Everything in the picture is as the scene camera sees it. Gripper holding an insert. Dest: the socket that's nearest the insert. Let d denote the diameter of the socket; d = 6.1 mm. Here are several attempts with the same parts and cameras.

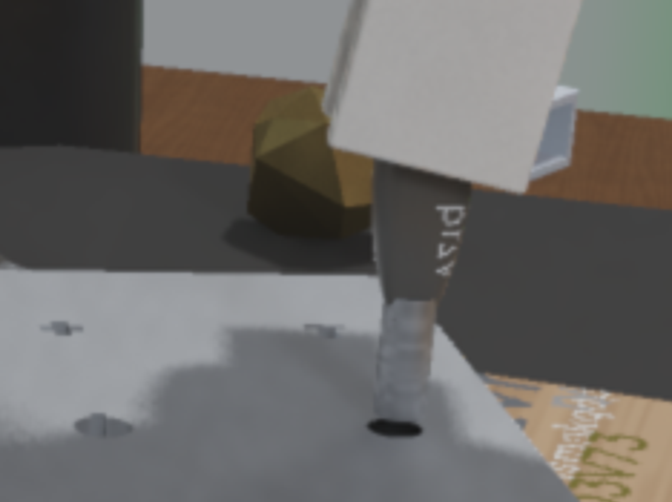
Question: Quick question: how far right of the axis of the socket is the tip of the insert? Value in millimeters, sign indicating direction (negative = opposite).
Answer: 0.3
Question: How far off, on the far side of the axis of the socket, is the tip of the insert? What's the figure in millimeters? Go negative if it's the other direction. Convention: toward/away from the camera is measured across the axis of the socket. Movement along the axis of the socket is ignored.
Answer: 1.9
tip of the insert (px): (399, 413)
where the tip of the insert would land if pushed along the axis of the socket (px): (398, 422)

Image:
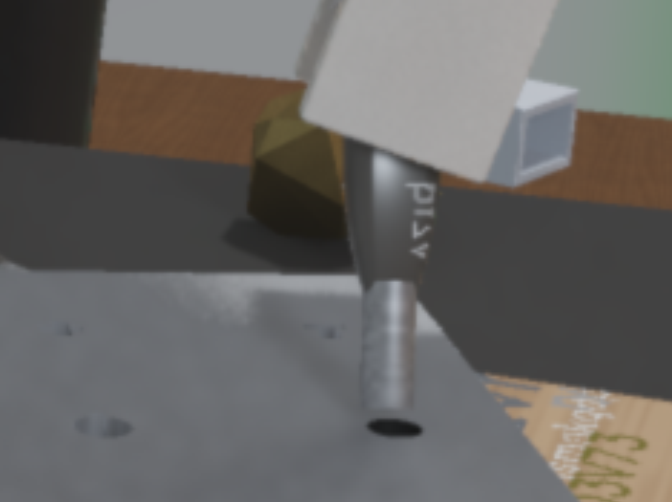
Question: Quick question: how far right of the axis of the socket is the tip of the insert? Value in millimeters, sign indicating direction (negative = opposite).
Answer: -1.0
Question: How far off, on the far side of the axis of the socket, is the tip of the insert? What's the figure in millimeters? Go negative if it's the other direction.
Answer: 1.1
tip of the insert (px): (387, 409)
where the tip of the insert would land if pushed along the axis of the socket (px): (385, 423)

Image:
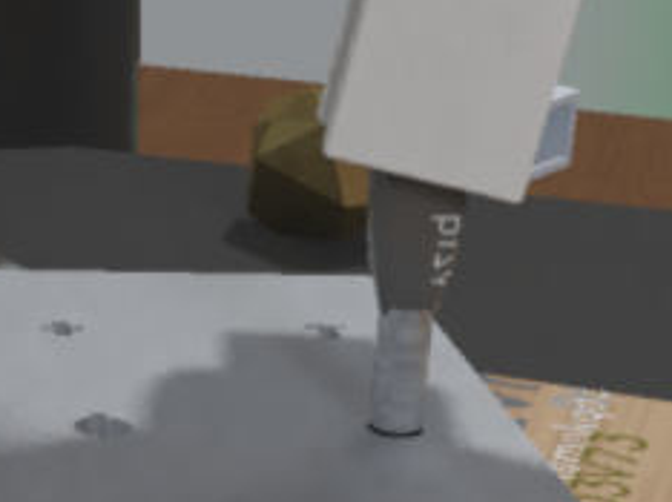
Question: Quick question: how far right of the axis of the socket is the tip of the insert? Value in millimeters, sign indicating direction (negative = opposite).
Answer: 0.0
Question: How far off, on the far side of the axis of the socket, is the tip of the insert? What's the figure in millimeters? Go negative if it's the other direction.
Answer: 0.0
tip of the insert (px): (395, 423)
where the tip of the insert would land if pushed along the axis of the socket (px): (394, 428)

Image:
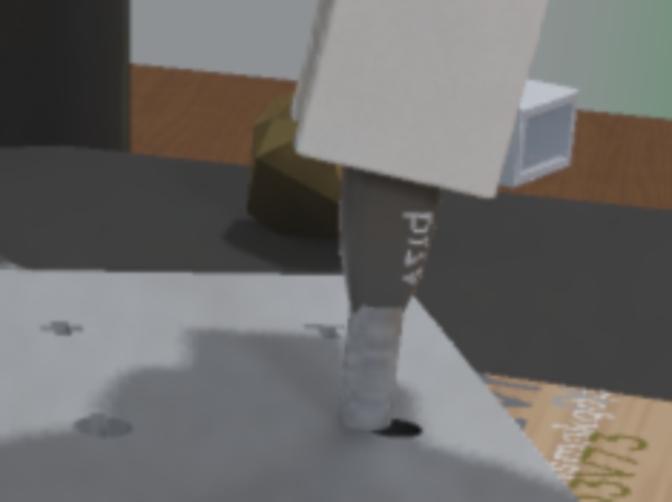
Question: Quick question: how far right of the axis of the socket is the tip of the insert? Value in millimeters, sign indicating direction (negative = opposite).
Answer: -3.4
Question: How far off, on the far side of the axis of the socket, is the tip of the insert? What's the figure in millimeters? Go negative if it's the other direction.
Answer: -0.4
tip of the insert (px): (363, 421)
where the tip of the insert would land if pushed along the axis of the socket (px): (363, 426)

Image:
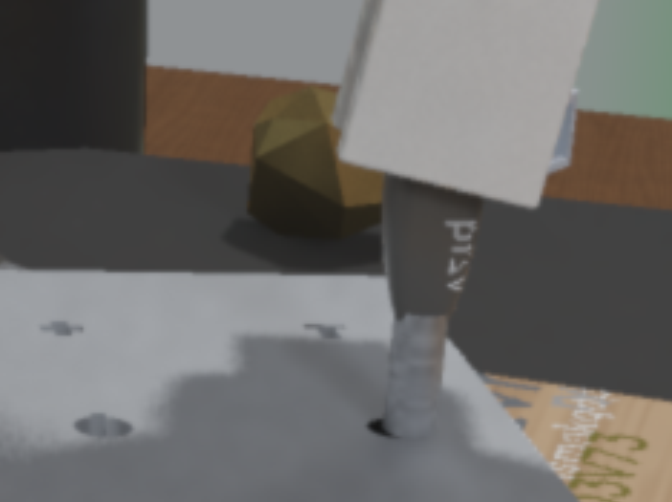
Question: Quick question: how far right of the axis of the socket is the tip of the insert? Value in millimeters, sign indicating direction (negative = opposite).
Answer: 1.6
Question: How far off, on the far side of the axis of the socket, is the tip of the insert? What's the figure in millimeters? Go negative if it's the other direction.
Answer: -0.9
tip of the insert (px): (409, 429)
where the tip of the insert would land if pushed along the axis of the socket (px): (409, 432)

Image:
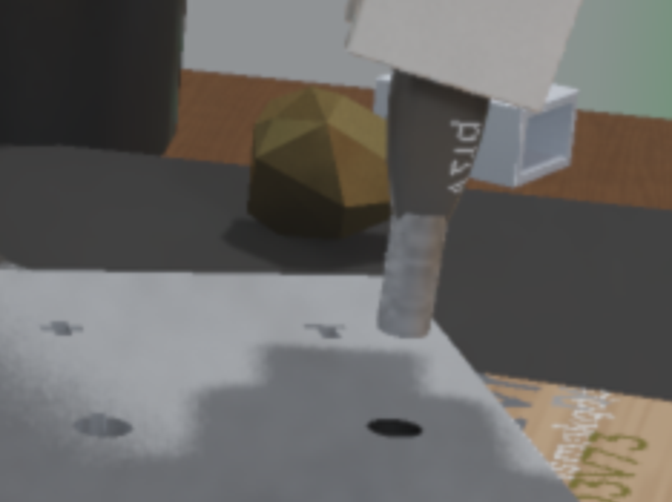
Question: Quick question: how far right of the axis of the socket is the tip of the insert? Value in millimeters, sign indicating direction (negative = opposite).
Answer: -0.2
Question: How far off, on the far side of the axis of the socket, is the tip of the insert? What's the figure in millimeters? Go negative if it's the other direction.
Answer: 1.6
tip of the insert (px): (402, 329)
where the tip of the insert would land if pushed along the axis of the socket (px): (393, 423)

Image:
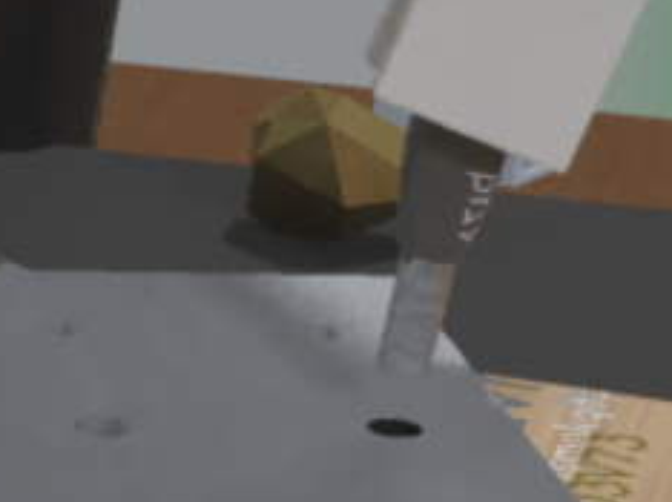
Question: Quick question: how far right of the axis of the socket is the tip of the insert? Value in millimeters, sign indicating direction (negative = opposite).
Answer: 0.2
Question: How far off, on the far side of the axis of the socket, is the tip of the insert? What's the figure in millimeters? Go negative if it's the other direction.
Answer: -1.4
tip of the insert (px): (402, 369)
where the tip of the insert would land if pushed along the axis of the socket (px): (395, 432)

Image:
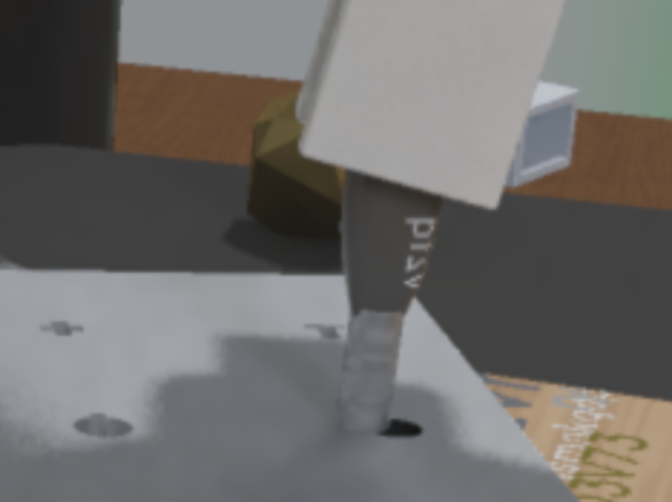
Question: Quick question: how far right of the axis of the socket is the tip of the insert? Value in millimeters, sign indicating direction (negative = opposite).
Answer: -3.5
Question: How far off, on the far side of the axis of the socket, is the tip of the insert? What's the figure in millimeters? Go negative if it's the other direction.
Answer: -0.4
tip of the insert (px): (362, 424)
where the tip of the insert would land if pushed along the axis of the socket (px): (361, 426)
